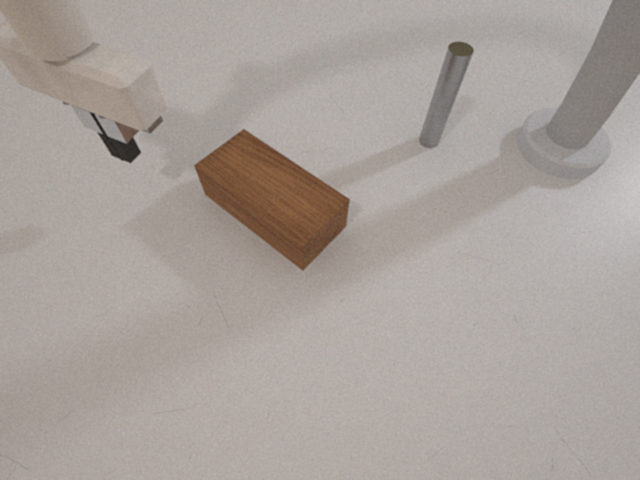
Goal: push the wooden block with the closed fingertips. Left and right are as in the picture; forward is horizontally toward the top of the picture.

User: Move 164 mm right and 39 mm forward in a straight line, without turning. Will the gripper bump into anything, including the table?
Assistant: No.
